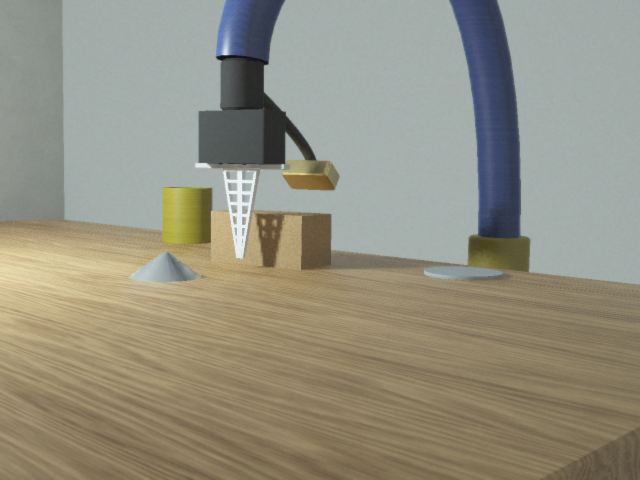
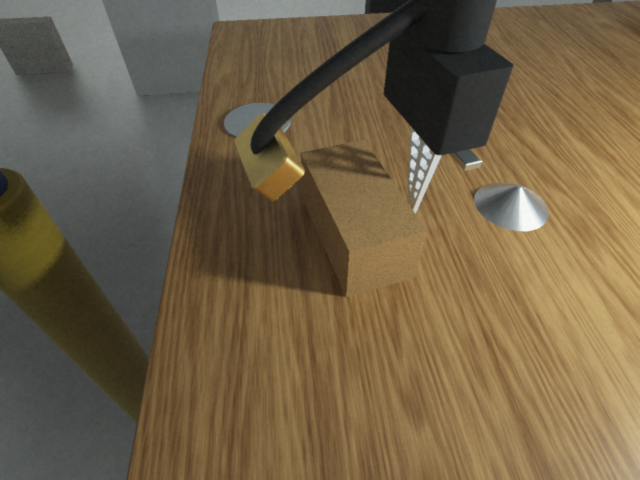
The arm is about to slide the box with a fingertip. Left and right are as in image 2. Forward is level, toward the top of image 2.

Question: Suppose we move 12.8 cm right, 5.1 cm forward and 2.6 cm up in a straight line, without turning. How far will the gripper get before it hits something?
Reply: All the way
